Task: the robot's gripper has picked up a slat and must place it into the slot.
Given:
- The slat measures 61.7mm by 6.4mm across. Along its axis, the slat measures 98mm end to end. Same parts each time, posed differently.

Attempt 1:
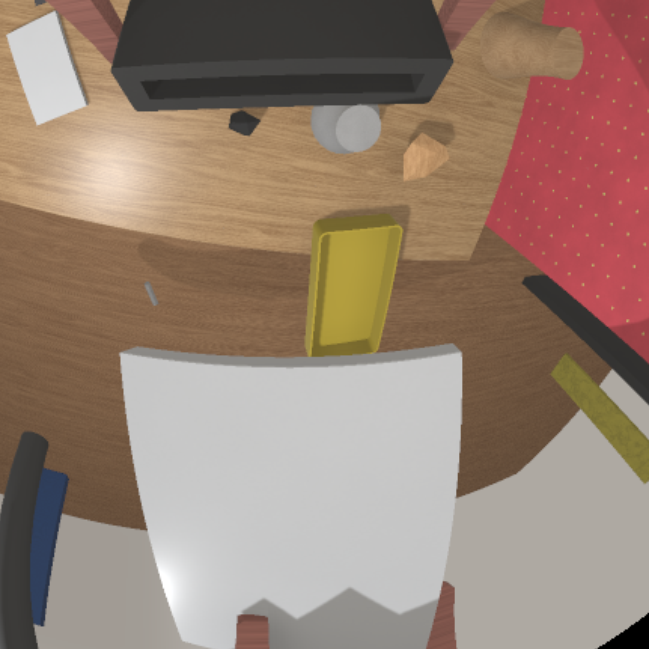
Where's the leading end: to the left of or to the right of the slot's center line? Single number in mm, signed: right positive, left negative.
-2.7
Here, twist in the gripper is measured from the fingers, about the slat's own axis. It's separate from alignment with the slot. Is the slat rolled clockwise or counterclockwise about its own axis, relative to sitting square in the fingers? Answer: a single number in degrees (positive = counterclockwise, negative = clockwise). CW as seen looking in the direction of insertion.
18
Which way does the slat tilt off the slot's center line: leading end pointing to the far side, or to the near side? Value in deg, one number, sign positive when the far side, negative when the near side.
-8
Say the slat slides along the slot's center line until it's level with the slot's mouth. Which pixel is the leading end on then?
(271, 85)

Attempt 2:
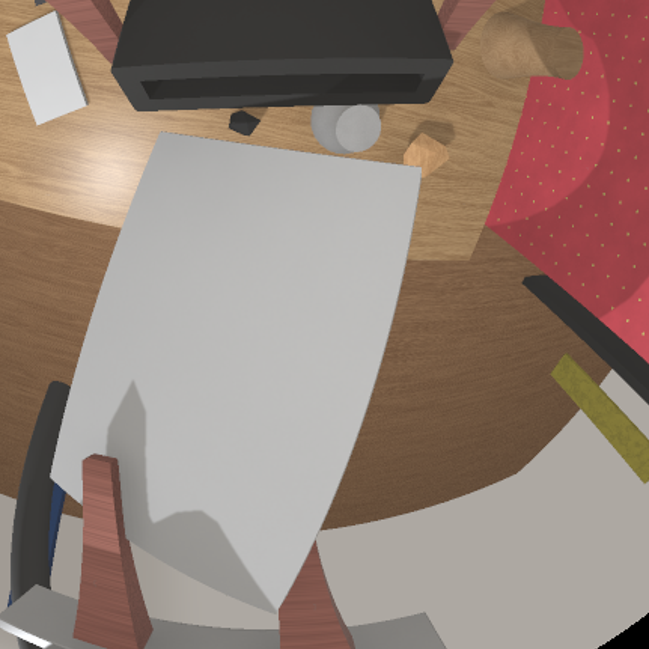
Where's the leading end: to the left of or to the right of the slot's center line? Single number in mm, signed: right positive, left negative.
-2.1
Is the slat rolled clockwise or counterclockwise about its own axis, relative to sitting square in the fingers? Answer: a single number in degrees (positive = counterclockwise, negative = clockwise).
19
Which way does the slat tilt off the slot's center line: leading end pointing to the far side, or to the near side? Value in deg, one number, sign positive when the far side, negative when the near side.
-2
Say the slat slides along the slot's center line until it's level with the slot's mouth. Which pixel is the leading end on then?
(275, 98)

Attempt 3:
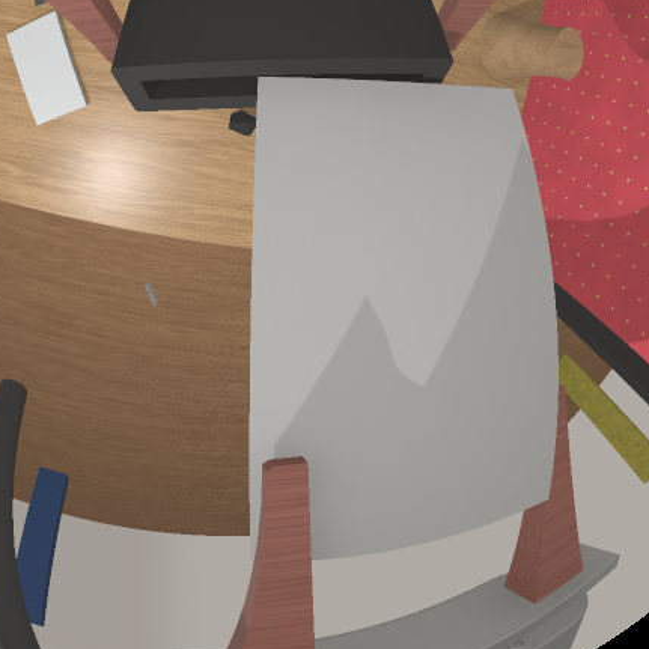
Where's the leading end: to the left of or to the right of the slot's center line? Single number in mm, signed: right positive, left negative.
24.7
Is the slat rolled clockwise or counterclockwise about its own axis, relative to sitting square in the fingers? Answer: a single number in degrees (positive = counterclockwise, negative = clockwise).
9
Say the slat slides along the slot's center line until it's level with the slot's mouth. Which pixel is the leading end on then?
(394, 84)

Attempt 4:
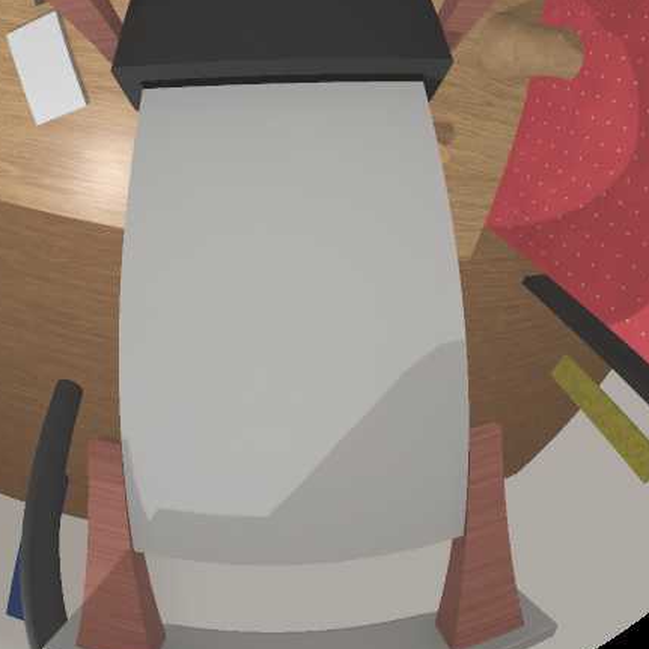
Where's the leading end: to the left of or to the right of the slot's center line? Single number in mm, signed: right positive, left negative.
0.0
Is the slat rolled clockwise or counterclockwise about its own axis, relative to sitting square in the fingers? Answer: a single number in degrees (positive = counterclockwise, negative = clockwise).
0
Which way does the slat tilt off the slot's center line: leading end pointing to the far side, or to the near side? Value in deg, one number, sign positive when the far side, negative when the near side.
0
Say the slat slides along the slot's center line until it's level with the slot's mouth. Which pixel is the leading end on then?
(283, 85)

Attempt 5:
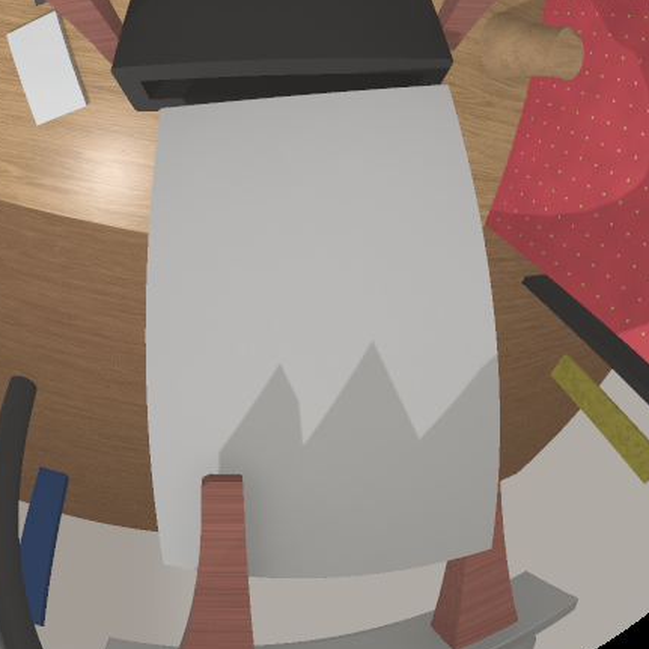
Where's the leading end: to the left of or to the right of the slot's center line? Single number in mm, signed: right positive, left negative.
4.3
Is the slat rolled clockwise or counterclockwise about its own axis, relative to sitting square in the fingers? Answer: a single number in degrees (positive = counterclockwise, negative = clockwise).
14
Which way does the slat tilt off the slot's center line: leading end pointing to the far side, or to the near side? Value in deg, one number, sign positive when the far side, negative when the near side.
0
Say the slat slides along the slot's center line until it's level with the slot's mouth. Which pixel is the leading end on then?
(303, 82)

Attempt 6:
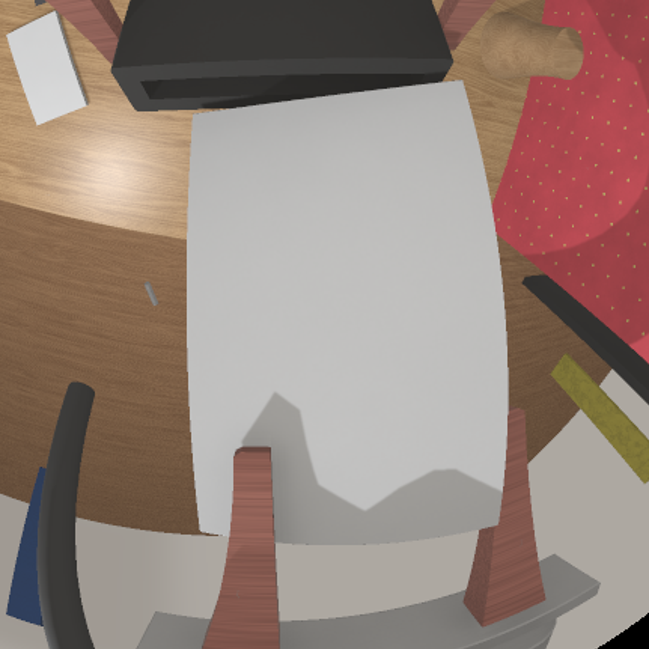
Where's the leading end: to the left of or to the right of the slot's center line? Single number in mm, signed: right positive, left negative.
9.2
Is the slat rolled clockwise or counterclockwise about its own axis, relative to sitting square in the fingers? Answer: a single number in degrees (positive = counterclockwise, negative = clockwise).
12
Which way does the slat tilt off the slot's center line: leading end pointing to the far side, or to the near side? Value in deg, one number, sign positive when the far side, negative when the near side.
-3
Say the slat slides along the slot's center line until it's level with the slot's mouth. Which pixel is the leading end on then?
(325, 91)
